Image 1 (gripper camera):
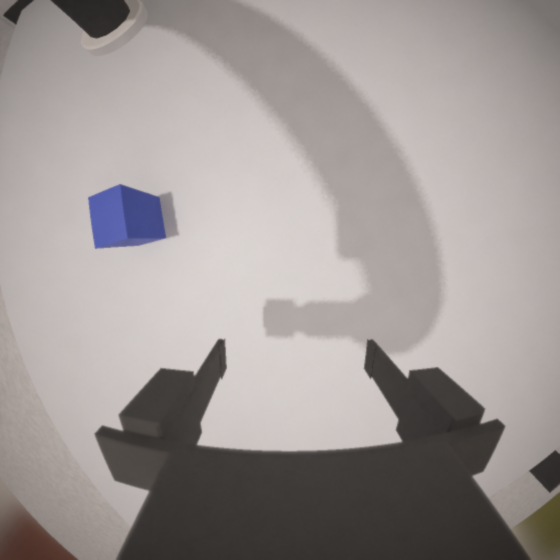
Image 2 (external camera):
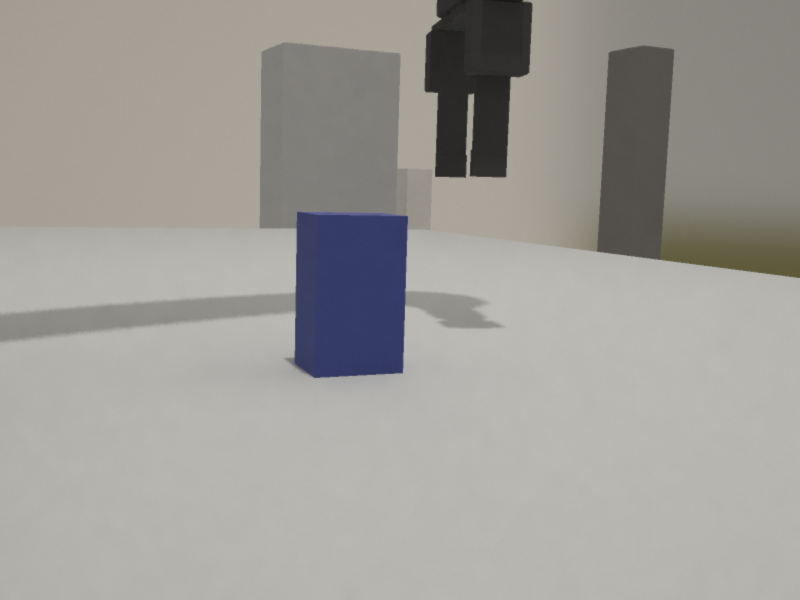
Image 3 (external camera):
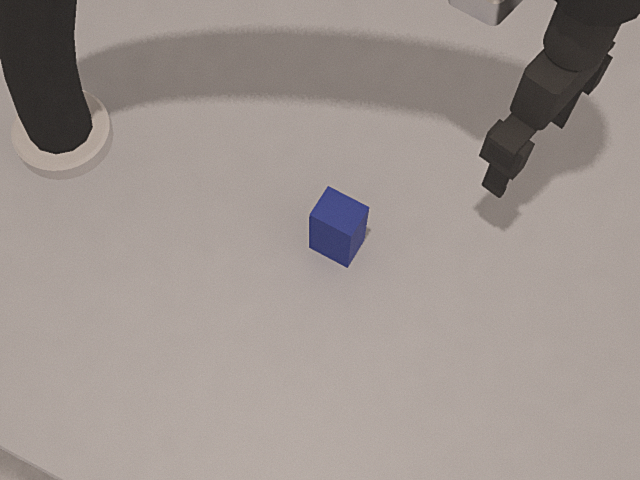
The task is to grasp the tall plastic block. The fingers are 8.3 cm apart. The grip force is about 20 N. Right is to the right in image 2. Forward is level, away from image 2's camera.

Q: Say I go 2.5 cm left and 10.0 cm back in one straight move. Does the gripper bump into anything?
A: No
